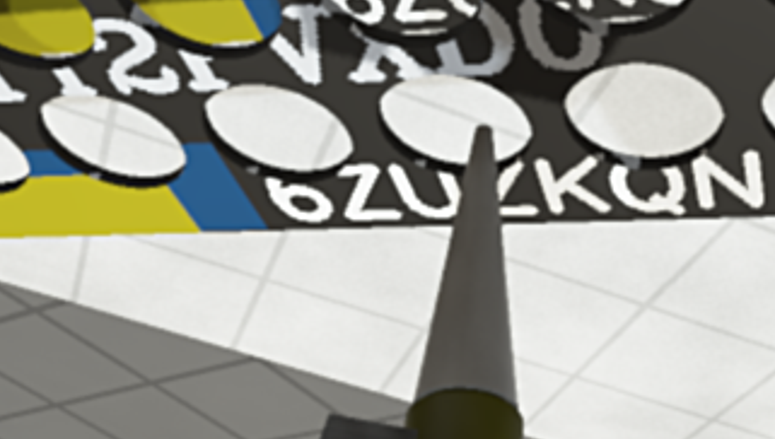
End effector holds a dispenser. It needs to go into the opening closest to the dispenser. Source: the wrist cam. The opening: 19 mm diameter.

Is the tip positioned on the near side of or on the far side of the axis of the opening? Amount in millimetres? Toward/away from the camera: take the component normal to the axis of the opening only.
near side, 3.6 mm
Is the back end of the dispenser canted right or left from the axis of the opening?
right
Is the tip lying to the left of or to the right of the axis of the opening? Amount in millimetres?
right, 3.5 mm
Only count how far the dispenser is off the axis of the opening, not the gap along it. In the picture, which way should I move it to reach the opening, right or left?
left
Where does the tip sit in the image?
(484, 130)
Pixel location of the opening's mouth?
(454, 128)
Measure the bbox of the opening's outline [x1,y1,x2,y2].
[377, 75, 530, 176]
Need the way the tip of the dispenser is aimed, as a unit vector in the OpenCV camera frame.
[0.01, -0.85, 0.52]
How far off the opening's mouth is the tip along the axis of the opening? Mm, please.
2.2 mm
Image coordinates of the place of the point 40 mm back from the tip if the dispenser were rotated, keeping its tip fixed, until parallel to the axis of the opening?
(427, 429)
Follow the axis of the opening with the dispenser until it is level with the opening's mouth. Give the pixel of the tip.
(486, 116)
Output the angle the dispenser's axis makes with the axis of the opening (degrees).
5°
